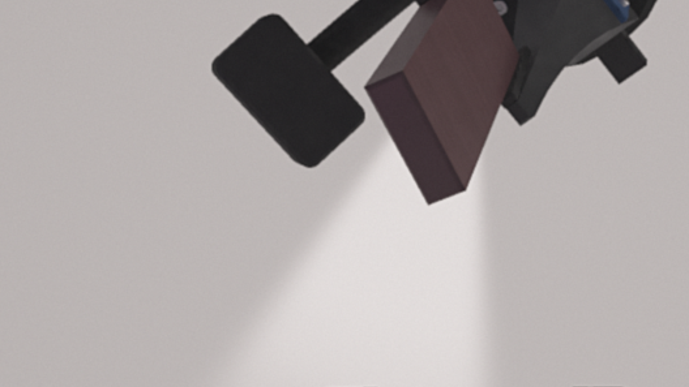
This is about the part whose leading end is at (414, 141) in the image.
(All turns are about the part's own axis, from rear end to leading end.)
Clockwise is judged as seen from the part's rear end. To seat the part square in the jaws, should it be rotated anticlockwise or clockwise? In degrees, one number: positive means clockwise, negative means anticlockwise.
13

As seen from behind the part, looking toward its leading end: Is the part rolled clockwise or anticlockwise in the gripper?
Anticlockwise

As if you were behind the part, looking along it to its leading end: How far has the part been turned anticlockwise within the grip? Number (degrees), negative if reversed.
13

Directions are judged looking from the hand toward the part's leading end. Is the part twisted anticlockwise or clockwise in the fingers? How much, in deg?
Anticlockwise, 13°
